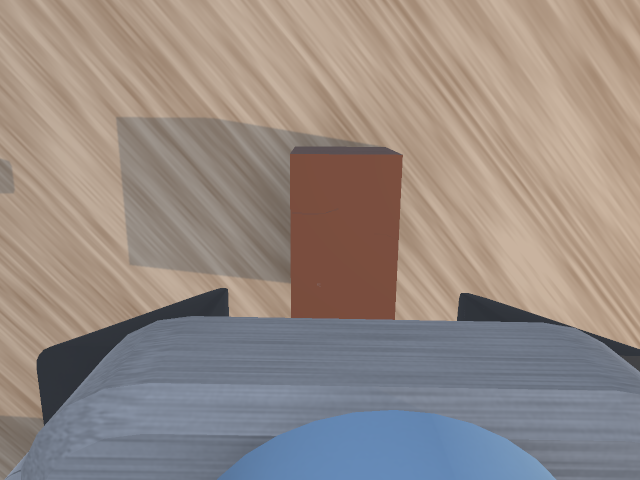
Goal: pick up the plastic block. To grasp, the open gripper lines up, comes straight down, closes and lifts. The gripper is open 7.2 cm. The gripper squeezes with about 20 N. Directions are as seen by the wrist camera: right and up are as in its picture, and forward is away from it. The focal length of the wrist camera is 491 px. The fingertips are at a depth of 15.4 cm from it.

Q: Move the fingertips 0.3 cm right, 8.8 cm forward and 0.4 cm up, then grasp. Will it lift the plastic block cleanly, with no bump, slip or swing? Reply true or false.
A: true

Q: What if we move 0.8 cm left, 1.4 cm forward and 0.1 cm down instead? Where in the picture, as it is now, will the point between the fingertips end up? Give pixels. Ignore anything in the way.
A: [318, 310]
